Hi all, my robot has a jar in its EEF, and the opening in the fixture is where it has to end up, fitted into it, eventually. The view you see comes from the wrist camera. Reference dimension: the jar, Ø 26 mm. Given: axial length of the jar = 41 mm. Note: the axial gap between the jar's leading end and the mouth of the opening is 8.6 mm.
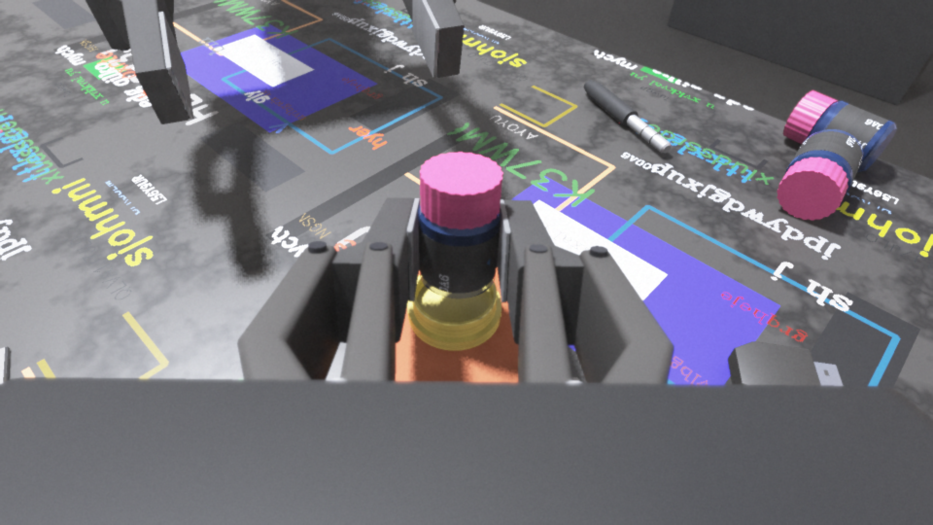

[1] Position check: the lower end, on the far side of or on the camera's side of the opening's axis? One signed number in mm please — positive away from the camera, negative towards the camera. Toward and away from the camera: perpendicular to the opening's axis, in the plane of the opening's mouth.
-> -1.0
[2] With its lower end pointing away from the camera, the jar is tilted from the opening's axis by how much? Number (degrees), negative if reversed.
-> -7
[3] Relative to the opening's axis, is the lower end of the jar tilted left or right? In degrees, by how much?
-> Left, 1 deg
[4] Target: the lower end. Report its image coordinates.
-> [457, 276]
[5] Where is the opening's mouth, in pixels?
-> [454, 291]
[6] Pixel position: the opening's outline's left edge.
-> [415, 290]
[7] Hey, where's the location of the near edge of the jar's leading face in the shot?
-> [457, 298]
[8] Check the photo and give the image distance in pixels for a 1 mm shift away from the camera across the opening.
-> 2.1
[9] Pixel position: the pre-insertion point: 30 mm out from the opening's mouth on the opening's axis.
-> [455, 229]
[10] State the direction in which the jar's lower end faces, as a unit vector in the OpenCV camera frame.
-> [-0.04, 0.77, 0.64]
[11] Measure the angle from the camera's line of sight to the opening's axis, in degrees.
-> 41 deg
